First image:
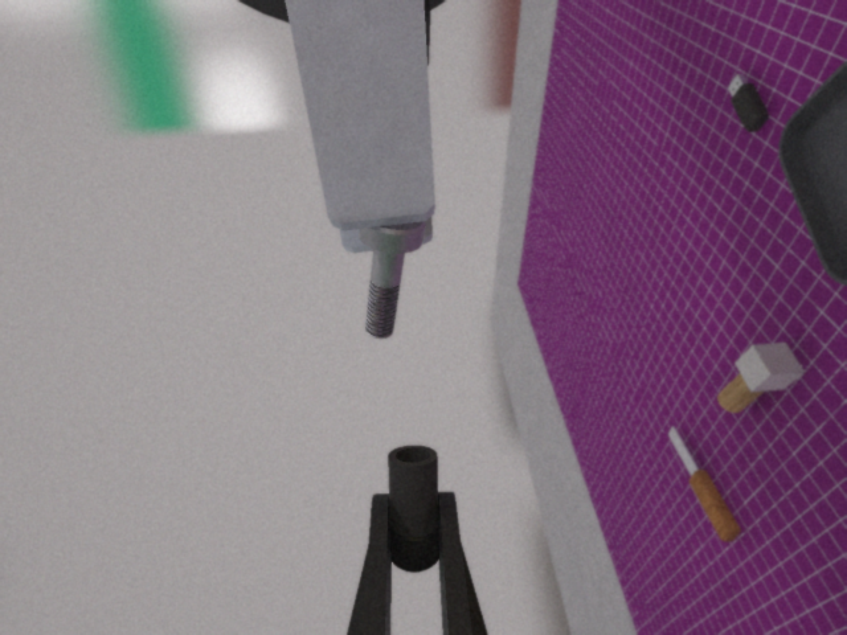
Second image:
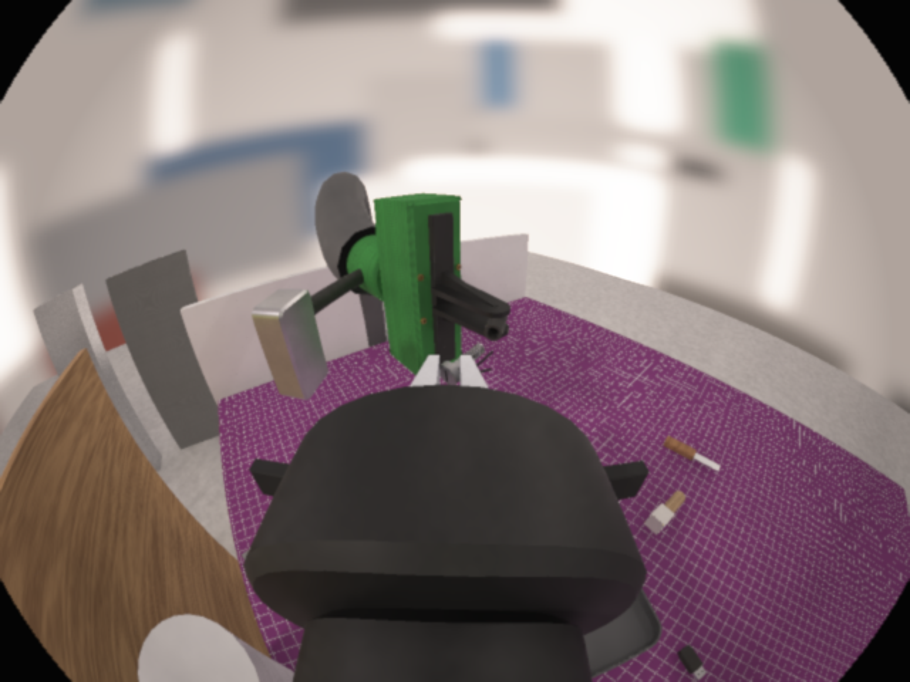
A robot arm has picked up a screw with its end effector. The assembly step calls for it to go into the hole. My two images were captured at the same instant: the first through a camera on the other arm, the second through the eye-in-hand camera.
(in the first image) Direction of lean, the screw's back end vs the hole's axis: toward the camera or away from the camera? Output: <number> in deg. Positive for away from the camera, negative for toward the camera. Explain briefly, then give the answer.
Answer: If it were straight, the screw would be seen about 80° from end-on
It's seen about 53° from end-on
Its back end leans 80 - 53 = 27° toward the camera, so its tip points away from the camera
Answer: -27
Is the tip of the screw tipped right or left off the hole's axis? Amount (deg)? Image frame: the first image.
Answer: left, 8°
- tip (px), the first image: (379, 330)
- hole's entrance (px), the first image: (412, 455)
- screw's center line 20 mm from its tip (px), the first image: (390, 241)
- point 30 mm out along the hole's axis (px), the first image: (409, 315)
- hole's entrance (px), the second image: (492, 333)
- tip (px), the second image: (480, 348)
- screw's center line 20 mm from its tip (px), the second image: (453, 370)
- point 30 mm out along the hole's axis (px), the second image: (481, 361)
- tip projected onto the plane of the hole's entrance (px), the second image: (491, 323)
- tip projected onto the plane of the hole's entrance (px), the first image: (383, 458)
